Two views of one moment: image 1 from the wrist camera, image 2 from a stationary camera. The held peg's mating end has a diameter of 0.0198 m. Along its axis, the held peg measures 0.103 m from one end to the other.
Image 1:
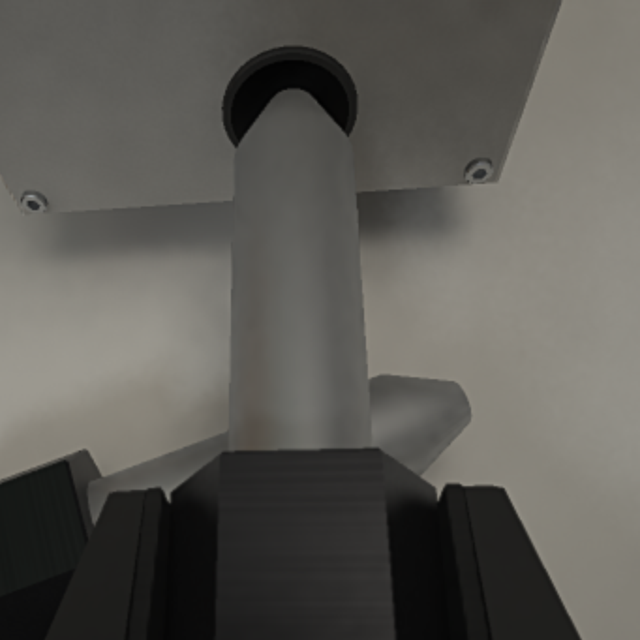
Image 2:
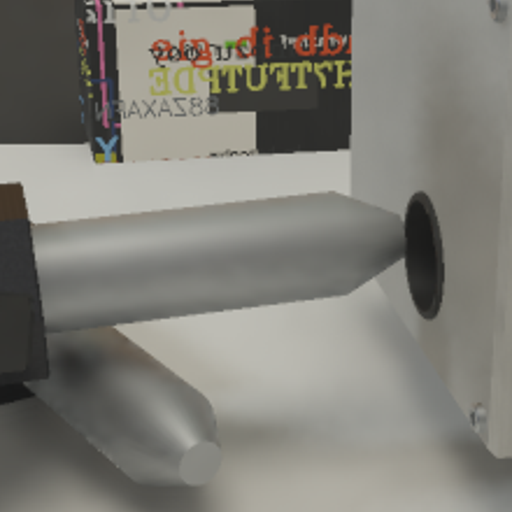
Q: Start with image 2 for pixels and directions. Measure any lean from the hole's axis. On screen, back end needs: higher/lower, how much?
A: Higher, 2°

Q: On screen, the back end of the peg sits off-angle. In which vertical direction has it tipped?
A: Down

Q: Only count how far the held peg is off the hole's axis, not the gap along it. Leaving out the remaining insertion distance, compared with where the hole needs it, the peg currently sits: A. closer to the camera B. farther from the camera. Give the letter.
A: A

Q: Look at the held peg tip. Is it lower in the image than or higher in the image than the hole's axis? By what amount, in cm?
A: 0.4 cm higher
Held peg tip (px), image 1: (292, 110)
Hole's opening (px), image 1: (289, 116)
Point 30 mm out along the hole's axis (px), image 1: (291, 247)
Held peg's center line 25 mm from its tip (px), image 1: (294, 228)
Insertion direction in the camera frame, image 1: [0.02, -0.92, 0.38]
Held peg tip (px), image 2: (399, 236)
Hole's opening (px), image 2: (420, 256)
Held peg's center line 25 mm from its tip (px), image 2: (270, 251)
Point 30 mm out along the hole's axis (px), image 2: (266, 268)
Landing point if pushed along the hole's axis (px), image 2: (421, 234)
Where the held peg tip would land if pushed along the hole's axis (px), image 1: (291, 93)

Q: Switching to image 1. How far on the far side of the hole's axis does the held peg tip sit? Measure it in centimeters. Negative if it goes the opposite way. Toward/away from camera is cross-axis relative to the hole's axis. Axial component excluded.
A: -0.5
